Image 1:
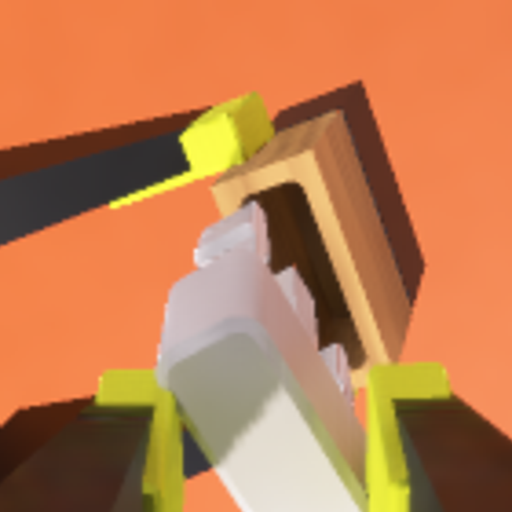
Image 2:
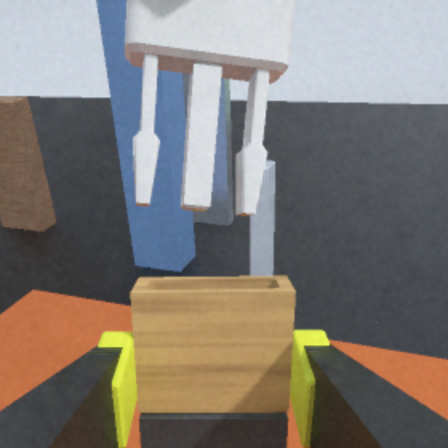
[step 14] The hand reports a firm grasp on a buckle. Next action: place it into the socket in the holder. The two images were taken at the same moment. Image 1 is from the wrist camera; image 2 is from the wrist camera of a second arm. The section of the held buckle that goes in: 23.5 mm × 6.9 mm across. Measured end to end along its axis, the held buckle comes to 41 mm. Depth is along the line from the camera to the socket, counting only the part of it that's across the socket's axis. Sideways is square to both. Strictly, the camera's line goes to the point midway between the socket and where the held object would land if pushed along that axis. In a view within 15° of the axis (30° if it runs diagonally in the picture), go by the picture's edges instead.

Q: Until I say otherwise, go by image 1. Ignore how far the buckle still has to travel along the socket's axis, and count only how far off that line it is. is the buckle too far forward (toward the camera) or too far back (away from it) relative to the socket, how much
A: too far forward, 2.3 mm
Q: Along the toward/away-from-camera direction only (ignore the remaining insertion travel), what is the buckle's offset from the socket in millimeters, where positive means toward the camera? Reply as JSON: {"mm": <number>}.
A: {"mm": 2.3}
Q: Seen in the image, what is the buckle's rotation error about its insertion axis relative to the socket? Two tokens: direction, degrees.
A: anticlockwise 8
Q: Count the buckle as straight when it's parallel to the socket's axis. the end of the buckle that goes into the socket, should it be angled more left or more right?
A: right
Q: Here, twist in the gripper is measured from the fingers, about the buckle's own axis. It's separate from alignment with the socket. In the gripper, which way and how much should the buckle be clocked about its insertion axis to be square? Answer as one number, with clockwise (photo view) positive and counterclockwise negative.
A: 28°
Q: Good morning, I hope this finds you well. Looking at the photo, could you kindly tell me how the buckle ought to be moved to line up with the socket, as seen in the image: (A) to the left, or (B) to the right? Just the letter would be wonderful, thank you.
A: B
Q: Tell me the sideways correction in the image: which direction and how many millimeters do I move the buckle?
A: Right, 2.2 mm
